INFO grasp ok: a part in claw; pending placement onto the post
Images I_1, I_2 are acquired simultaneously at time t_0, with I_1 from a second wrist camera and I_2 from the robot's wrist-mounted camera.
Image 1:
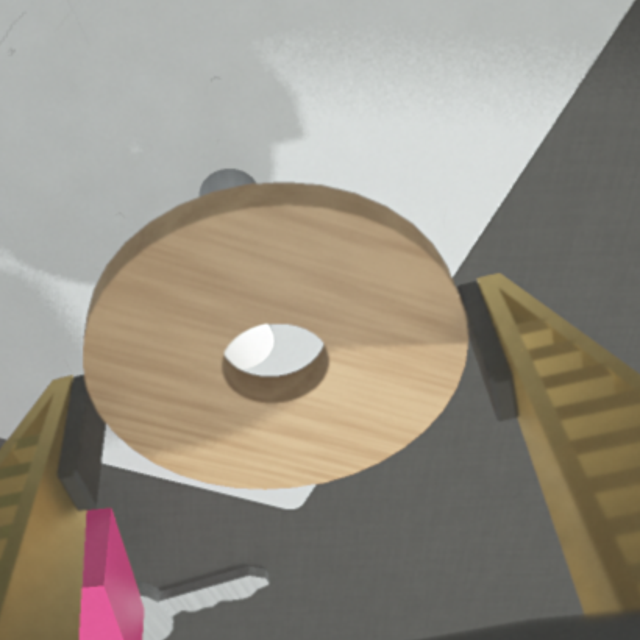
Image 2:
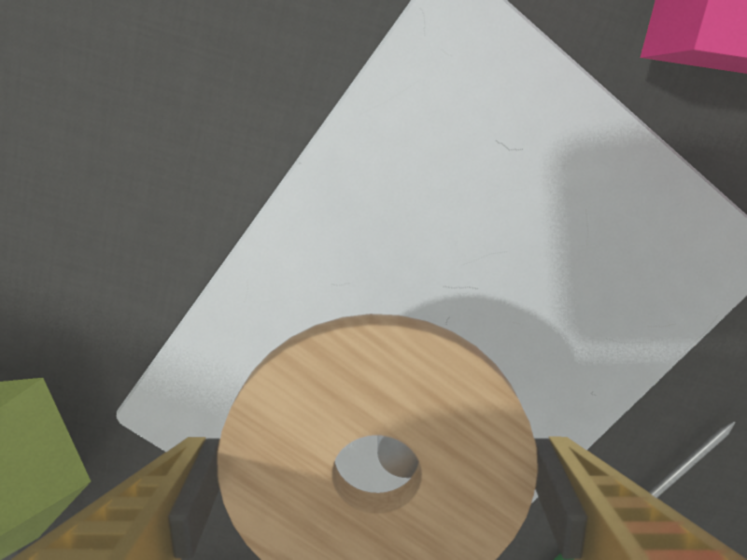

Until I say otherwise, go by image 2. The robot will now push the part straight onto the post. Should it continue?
Not yet. Move the part 4.7 mm to the right. Then guide it straight on.
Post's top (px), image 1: [235, 341]
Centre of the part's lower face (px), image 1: [272, 337]
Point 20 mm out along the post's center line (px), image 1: [240, 461]
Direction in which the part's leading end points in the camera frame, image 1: [-0.03, -0.63, 0.78]
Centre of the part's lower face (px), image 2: [376, 455]
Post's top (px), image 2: [407, 452]
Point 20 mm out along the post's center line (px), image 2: [416, 549]
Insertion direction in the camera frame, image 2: [0.01, -0.31, 0.95]
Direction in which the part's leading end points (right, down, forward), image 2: [0.01, -0.28, 0.96]
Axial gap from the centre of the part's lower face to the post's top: 0.9 mm
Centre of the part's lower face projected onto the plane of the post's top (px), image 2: [376, 452]
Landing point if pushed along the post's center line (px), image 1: [272, 333]
